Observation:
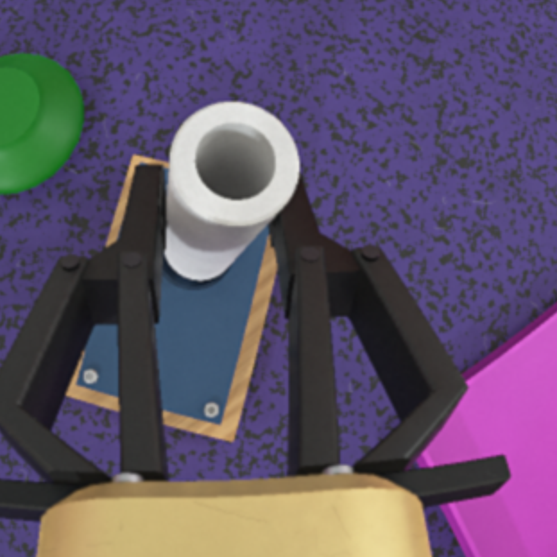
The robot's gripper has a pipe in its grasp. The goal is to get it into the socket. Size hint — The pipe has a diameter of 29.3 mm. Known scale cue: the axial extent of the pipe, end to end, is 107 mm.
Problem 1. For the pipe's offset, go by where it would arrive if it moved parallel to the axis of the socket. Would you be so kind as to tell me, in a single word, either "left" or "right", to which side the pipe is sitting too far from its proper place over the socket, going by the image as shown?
right
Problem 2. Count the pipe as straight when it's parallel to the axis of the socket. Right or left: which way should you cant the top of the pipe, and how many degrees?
Left, 6 degrees
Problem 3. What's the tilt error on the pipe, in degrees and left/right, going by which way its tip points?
6° left
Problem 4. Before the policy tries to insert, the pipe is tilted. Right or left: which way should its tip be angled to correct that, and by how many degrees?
Right, 6 degrees
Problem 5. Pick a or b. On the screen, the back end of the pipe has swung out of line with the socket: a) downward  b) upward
a
